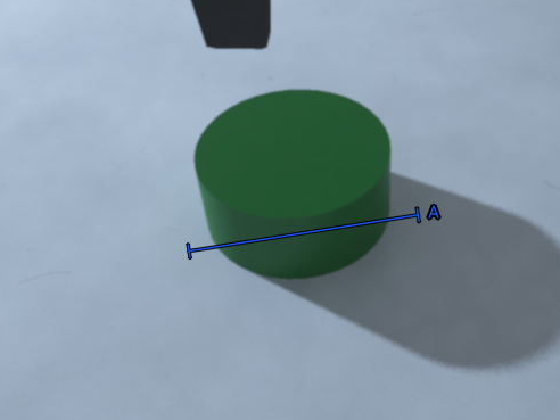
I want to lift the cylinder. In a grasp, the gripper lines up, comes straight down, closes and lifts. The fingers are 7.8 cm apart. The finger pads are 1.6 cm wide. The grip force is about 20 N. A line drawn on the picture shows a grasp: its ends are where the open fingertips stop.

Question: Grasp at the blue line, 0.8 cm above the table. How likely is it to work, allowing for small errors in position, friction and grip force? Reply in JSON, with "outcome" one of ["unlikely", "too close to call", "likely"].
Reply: {"outcome": "likely"}
